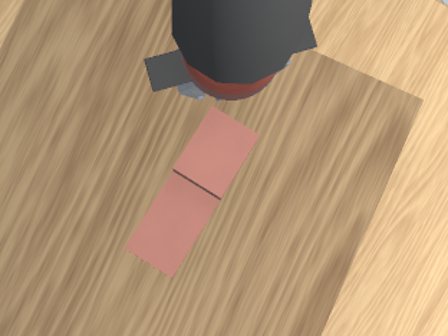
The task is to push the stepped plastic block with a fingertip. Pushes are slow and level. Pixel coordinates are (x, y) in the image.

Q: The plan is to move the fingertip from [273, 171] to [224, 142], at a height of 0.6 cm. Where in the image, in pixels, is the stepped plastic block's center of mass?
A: [199, 181]

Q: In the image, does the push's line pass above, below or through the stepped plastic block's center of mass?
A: Above it

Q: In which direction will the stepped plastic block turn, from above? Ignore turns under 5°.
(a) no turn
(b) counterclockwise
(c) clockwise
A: b
